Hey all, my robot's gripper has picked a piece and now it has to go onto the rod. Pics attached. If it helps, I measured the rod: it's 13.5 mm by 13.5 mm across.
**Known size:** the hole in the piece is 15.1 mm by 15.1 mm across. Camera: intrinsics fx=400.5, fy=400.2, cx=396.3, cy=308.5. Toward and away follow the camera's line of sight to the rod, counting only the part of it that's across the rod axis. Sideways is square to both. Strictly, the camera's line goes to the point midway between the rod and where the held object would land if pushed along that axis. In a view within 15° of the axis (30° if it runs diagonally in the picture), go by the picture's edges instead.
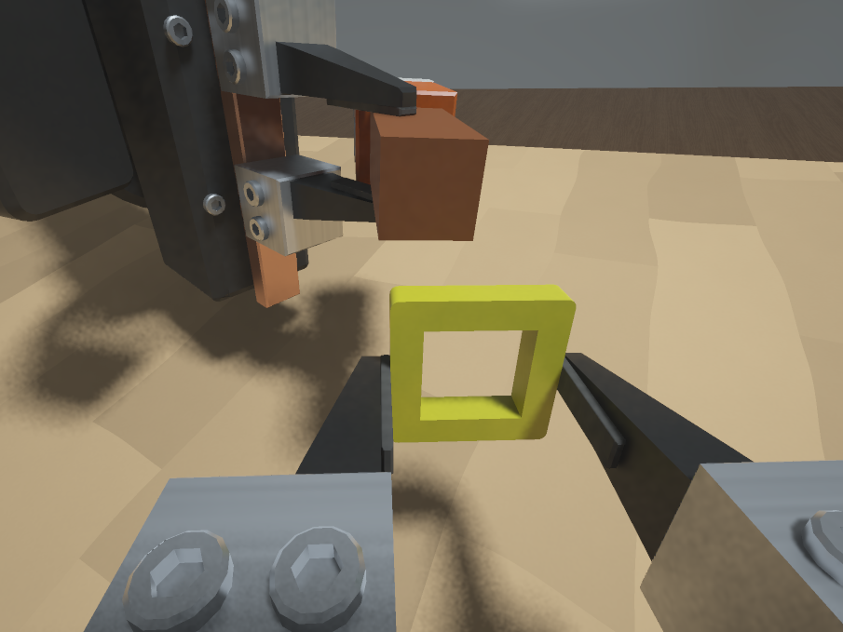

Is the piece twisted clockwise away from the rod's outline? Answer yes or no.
No
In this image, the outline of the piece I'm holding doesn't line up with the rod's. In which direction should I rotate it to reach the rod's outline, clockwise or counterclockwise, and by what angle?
Clockwise, 2°.
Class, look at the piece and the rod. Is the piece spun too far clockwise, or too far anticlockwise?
anticlockwise
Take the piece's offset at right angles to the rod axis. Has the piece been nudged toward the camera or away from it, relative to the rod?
Away from it
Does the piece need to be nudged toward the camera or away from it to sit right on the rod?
Toward it
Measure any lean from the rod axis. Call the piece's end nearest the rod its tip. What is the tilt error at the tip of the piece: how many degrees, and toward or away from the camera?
7° away from the camera
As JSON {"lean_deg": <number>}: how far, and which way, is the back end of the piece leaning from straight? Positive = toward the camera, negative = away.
{"lean_deg": 7}
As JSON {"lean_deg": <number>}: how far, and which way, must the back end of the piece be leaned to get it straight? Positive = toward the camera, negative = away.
{"lean_deg": -7}
